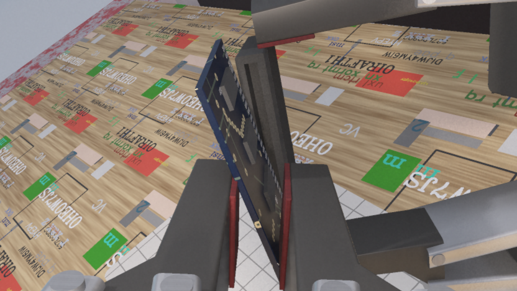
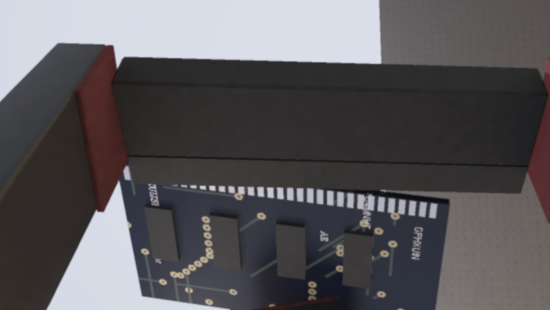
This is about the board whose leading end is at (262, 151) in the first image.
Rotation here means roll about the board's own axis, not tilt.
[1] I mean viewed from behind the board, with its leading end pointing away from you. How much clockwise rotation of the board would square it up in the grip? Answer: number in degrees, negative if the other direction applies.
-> 22
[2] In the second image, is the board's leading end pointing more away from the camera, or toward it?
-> toward
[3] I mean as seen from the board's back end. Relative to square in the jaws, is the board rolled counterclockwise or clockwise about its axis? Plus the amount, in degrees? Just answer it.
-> counterclockwise, 22°
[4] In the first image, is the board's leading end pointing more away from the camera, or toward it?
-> away
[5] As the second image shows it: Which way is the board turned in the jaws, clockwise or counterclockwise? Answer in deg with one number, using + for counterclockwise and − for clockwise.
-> -22
